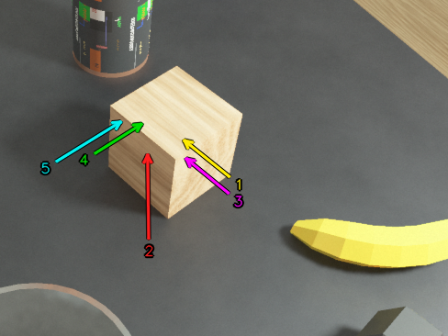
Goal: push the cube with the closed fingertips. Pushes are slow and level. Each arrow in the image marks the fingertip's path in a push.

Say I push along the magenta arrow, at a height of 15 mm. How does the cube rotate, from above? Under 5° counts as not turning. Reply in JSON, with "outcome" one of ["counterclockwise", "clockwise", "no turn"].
{"outcome": "counterclockwise"}
